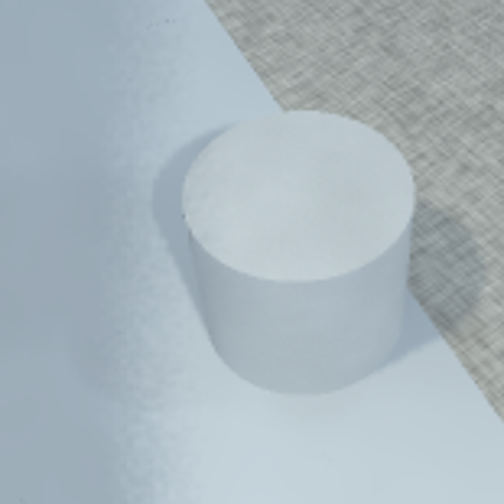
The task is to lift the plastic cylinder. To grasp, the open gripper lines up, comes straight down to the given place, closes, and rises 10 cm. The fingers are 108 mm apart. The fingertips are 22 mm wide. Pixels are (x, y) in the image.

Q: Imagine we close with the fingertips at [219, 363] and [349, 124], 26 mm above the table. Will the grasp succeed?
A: Yes.
